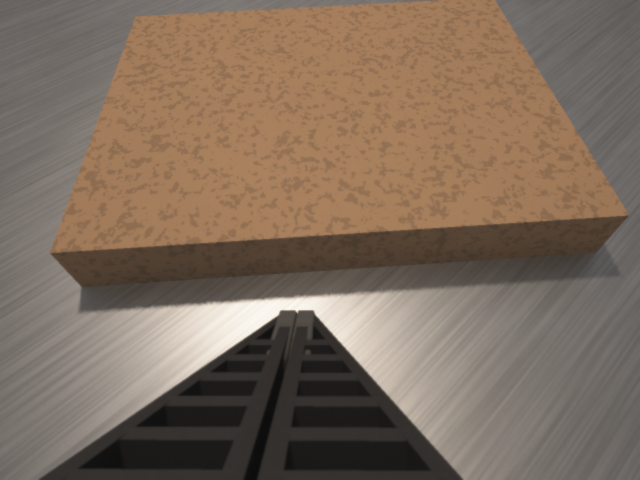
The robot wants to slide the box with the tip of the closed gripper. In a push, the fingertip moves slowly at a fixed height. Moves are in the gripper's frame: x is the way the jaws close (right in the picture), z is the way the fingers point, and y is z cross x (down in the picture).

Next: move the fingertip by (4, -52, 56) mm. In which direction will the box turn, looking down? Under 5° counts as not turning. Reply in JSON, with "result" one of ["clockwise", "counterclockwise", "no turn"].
{"result": "no turn"}

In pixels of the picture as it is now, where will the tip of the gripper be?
(315, 162)
